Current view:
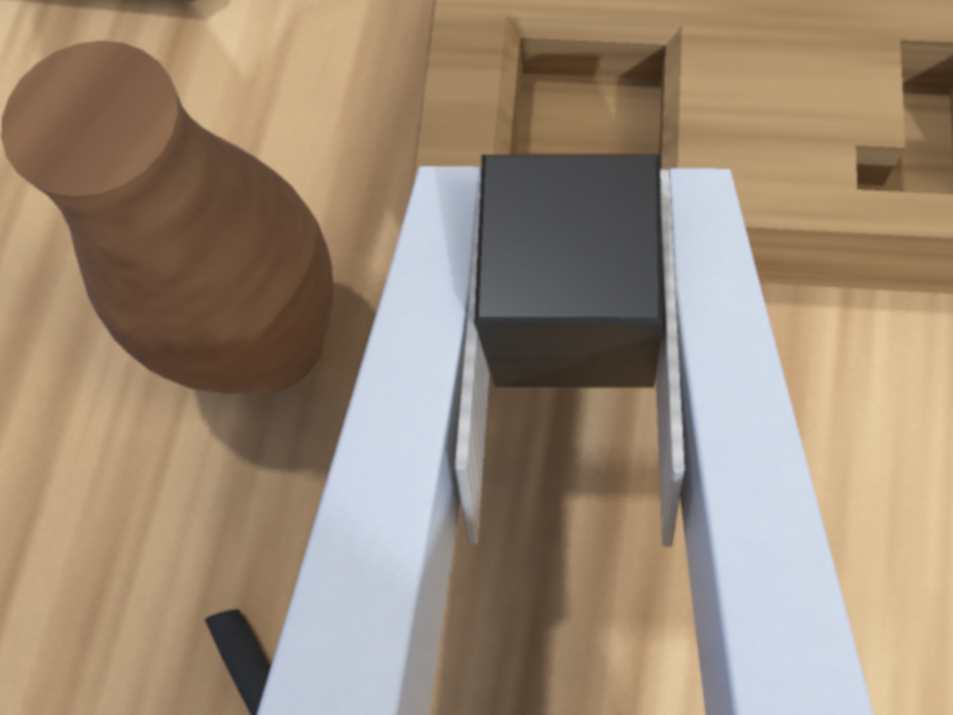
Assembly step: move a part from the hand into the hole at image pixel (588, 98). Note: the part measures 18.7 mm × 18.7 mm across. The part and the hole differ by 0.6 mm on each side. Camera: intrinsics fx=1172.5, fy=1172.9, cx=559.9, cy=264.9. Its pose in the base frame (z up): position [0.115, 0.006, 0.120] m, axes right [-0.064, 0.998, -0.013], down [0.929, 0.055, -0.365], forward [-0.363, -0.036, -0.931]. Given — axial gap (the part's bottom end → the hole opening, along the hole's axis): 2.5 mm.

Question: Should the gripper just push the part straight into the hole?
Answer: No. Roll the part 3° clockwise, as seen from its top. Move the part 1.4 mm right and 30.8 mm farther from the camera. Then slide it straight in.
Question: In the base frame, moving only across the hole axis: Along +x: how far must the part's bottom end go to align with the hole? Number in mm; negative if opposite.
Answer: -30.9
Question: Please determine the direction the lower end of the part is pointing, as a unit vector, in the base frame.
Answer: [0.00, 0.02, -1.00]
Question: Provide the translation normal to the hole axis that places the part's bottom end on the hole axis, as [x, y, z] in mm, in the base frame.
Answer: [-30.9, -0.1, 0.0]
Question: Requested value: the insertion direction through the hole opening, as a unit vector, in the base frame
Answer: [0.00, 0.00, -1.00]
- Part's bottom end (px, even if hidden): (575, 313)
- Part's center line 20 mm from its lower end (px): (570, 250)
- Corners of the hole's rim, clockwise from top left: (519, 29), (667, 36), (662, 170), (507, 162)
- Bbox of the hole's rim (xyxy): [507, 29, 667, 170]
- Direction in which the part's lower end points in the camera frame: [0.04, 0.37, 0.93]
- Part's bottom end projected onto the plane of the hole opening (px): (575, 320)
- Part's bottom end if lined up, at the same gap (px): (589, 88)
